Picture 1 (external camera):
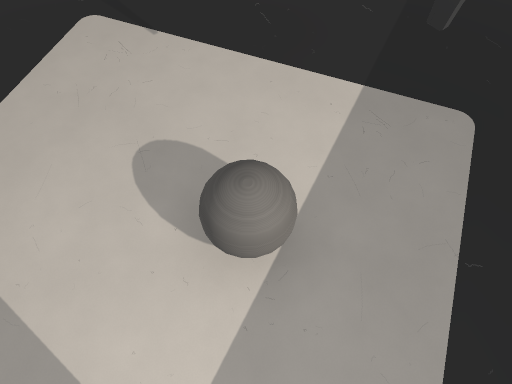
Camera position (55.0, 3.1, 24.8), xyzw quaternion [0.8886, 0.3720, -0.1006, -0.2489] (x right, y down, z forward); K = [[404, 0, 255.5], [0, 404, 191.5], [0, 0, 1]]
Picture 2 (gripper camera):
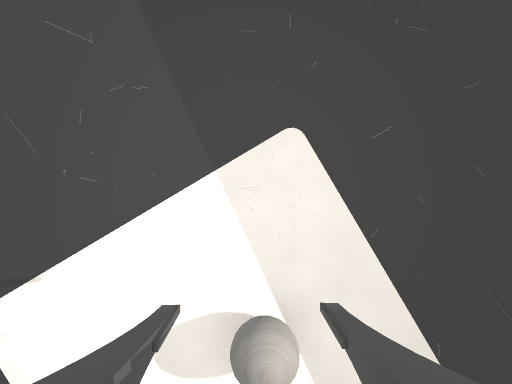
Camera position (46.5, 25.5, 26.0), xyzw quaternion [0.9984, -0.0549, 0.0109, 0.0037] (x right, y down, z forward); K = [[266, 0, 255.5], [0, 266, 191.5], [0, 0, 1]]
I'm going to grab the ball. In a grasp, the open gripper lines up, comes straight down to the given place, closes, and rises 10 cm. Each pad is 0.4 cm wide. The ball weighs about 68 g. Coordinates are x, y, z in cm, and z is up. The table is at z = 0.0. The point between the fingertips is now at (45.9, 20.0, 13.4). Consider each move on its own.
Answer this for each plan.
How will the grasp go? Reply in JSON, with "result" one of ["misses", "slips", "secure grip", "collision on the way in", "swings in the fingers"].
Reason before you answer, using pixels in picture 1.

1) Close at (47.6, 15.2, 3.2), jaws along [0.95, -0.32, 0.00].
Open fingertips: (283, 145) and (335, 225)
Their height above the table: 3.2 cm
Way in: clear.
Between the pads: nothing. They close 0.9 cm to the side of it.
Answer: {"result": "misses"}

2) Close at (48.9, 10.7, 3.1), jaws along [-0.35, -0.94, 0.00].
Open fingertips: (220, 263) and (322, 221)
Their height above the table: 3.1 cm
Way in: clear.
The fingers overlap it by 1.6 cm from their tips.
They meet a corner or a slope.
That's too steep for friction to hold.
Answer: {"result": "slips"}
